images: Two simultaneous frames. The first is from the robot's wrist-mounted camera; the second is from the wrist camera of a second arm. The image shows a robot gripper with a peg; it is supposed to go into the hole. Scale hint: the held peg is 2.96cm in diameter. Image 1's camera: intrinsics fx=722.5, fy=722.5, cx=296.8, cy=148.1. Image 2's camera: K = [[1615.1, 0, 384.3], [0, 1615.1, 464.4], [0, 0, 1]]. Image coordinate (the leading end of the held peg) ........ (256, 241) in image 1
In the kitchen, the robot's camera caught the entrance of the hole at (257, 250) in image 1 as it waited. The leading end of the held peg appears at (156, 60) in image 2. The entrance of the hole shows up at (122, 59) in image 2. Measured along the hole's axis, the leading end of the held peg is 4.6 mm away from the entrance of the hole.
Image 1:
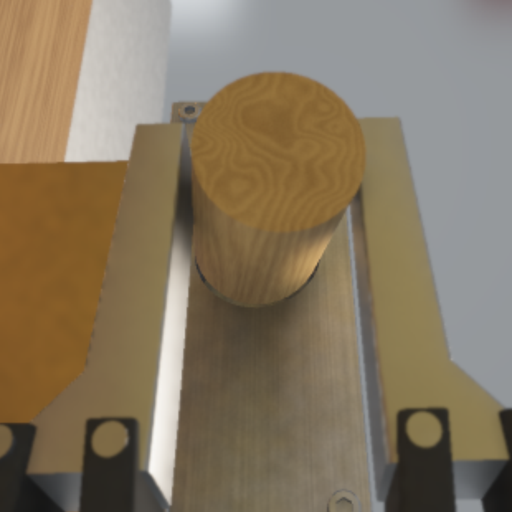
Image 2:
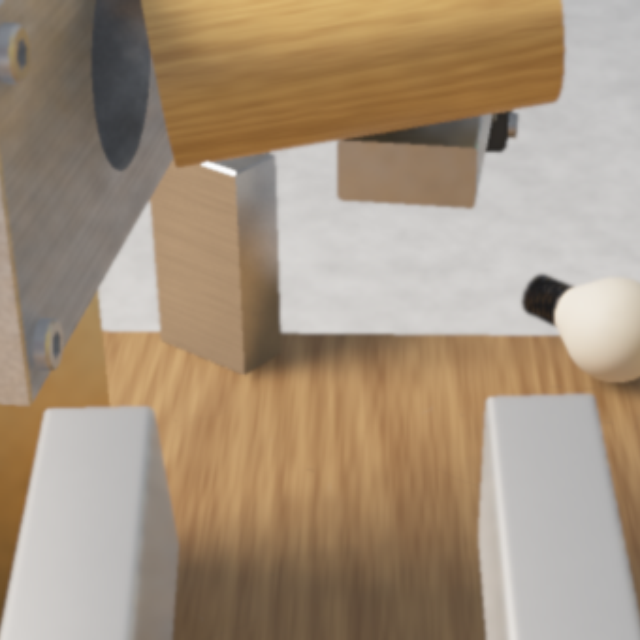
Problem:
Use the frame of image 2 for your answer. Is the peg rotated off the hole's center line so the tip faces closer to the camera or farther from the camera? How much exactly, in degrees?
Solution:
Closer, 12°
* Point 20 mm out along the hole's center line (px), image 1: (253, 201)
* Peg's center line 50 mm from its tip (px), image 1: (277, 156)
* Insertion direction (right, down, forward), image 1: [0.01, 0.64, 0.77]
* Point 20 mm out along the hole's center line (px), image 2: (266, 66)
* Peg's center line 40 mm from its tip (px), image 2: (441, 11)
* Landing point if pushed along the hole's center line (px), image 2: (123, 58)
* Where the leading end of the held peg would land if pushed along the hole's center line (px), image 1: (258, 251)
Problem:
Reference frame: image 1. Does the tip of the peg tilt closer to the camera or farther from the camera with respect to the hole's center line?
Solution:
Farther
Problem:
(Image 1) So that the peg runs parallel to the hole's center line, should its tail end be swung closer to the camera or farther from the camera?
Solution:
Farther
